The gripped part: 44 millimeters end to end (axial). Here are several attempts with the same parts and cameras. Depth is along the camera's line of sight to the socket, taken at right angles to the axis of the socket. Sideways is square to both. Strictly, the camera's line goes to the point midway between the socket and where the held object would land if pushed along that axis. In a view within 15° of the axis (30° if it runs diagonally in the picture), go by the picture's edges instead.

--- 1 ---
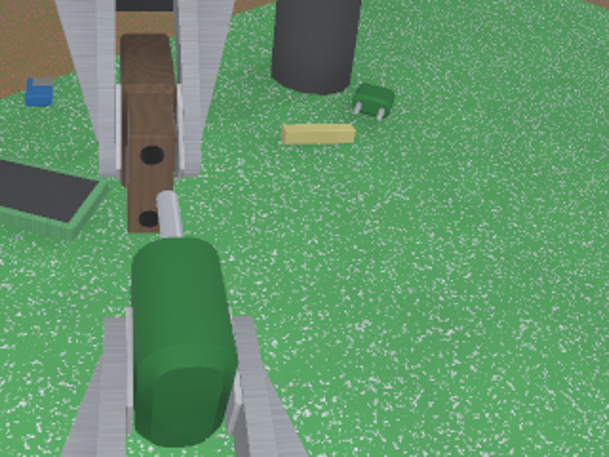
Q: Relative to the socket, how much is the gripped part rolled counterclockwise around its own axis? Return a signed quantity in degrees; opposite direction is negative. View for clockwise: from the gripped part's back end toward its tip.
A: 0.0
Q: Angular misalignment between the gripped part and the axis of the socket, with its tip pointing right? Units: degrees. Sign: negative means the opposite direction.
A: -2.1
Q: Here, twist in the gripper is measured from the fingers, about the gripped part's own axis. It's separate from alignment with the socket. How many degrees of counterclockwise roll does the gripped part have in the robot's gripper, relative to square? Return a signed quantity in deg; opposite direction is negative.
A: 0.0
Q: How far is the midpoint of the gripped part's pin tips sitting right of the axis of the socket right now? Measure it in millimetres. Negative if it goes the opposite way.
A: 2.4
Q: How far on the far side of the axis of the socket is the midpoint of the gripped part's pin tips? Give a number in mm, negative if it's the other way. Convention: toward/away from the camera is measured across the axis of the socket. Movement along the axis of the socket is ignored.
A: 1.2
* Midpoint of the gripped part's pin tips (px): [164, 230]

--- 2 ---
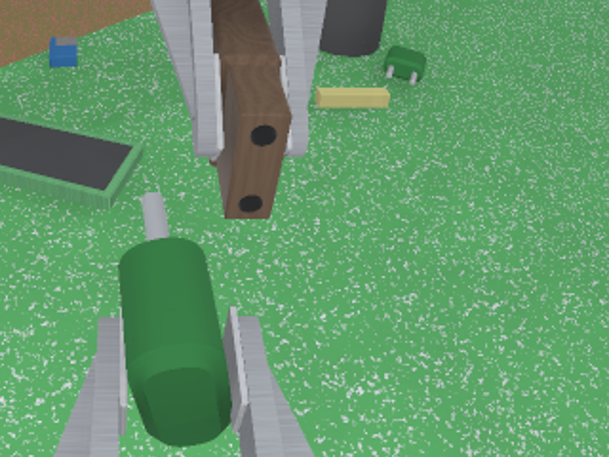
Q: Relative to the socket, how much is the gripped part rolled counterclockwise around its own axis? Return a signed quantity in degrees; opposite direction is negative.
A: 11.8
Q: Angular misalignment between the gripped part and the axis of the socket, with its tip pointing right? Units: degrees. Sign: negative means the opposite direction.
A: -4.2
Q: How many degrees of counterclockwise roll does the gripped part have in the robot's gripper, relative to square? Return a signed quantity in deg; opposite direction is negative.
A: 11.9
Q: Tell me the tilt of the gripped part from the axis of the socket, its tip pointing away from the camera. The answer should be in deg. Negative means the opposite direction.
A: 3.1
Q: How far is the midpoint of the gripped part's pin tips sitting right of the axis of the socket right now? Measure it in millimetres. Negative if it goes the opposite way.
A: -21.8
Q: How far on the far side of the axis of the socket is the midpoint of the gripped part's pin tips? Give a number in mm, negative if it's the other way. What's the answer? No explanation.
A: 10.1
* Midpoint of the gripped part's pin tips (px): [159, 230]

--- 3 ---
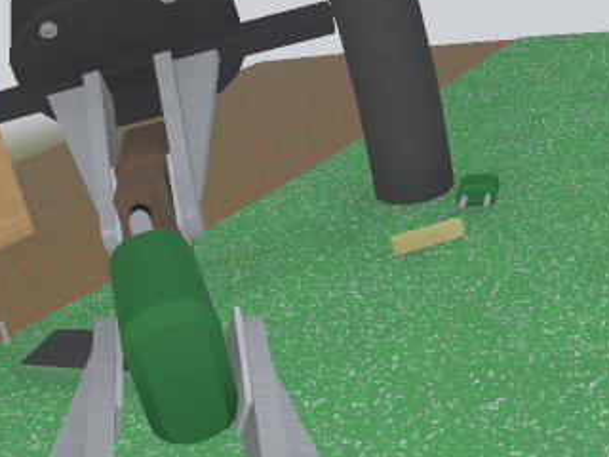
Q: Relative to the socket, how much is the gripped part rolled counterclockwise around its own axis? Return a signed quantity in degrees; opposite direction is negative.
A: -0.7
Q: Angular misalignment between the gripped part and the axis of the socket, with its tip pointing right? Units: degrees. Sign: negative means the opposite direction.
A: -11.1
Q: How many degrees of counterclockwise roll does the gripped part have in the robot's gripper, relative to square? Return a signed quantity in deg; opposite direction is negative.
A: 16.3
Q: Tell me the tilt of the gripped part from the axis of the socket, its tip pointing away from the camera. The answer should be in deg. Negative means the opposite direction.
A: -0.2
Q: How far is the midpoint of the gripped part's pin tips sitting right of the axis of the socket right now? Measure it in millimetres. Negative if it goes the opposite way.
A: -0.3
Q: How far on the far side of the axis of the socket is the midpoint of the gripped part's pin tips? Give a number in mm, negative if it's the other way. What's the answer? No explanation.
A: -2.7
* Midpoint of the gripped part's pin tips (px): [150, 255]

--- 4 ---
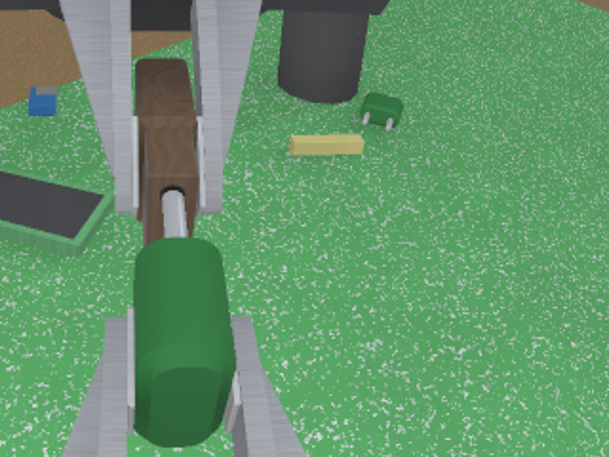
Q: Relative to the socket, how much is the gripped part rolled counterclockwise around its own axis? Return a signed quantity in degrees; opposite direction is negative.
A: 0.0
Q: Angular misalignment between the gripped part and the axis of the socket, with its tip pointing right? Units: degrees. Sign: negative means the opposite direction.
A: 0.0
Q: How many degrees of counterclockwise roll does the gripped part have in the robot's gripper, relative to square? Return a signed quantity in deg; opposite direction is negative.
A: 0.0
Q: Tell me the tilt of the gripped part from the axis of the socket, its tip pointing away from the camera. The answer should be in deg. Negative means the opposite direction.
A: 0.0
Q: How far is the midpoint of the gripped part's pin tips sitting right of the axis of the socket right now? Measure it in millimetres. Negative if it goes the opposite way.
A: 0.0
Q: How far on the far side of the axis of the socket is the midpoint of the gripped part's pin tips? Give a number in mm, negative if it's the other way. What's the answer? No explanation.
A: 0.0
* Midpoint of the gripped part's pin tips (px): [170, 230]

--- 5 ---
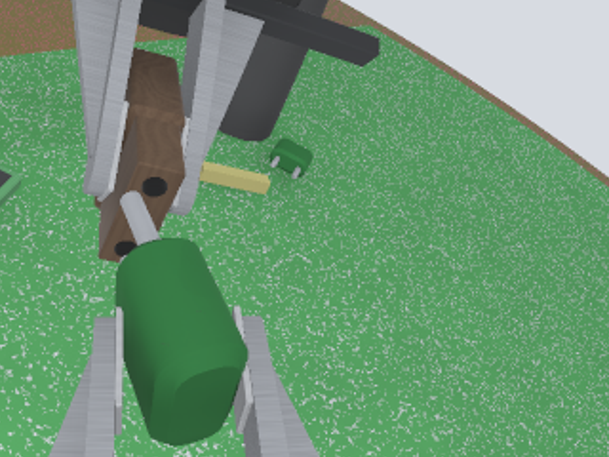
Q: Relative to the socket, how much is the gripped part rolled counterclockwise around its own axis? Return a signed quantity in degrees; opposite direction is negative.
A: 17.1
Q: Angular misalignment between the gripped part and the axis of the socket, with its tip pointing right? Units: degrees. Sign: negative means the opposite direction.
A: -16.0
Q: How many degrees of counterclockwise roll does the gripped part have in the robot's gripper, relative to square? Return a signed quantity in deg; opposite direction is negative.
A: -0.4
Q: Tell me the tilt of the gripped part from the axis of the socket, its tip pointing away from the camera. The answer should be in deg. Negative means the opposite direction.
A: -3.4
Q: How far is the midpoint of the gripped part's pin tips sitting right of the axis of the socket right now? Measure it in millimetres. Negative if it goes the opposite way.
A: -2.4
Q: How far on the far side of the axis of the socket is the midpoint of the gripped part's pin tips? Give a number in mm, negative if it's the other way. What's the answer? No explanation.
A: 0.6
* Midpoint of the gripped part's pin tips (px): [128, 229]

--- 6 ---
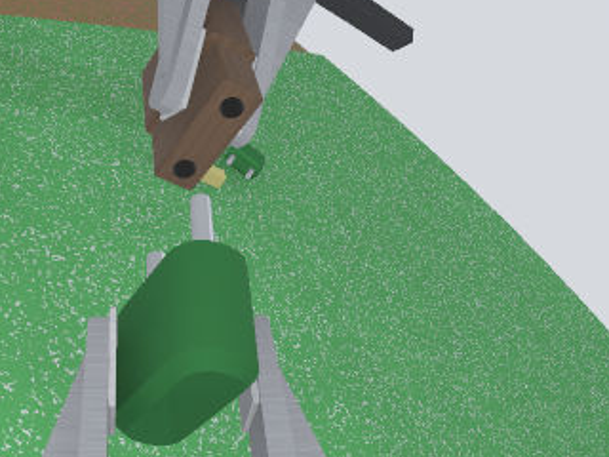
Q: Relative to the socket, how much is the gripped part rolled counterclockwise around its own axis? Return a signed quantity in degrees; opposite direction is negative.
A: 3.0
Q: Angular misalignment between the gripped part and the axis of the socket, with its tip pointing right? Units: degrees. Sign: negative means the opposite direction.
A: 2.2
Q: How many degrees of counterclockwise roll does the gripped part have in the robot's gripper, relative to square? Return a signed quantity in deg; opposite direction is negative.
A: -25.7
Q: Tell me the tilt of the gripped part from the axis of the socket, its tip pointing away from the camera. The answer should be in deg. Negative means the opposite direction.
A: -0.5
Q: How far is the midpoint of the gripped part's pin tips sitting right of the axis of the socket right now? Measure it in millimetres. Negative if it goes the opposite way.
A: -9.0
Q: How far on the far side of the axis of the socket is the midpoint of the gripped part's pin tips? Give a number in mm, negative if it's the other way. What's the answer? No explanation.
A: 11.3
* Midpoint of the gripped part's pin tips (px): [177, 229]

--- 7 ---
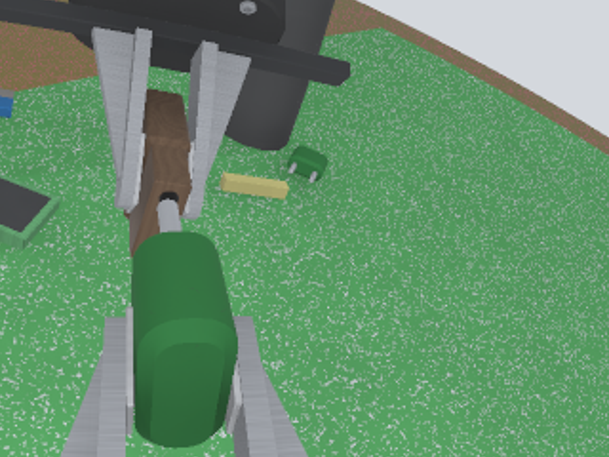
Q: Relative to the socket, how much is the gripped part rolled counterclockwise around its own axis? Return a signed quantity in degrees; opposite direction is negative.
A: 12.2
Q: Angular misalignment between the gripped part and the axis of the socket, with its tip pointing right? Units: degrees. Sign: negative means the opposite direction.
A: -1.9
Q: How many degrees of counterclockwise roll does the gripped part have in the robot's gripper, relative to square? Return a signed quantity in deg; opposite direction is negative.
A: 0.1
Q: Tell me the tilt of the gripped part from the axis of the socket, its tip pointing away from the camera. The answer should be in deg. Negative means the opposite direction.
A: 7.5
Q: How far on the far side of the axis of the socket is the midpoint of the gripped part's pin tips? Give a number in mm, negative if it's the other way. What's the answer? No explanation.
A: -22.8
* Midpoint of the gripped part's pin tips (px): [165, 243]

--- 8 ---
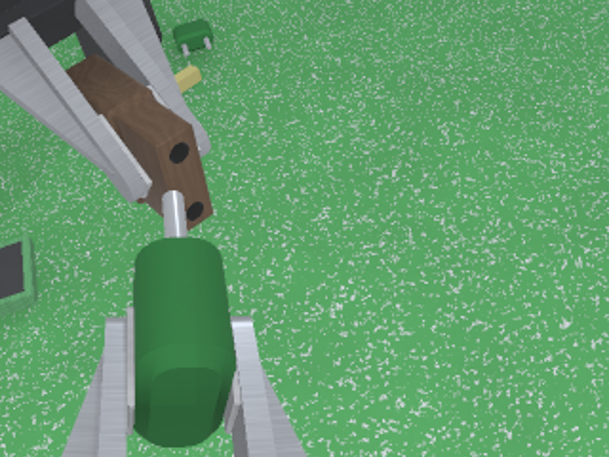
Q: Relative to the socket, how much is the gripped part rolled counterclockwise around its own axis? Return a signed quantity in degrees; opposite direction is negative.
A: -15.7
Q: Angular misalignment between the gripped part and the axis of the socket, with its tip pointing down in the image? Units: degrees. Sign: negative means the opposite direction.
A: -27.8
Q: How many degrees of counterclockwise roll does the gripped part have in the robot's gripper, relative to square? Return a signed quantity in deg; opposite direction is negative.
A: 0.0
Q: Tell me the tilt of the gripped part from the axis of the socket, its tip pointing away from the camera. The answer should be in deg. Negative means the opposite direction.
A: 15.7
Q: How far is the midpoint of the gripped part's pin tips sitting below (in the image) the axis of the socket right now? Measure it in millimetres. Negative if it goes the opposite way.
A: 10.5
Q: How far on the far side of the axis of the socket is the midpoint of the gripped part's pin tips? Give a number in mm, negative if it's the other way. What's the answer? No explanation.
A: -7.9
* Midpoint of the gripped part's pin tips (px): [170, 230]
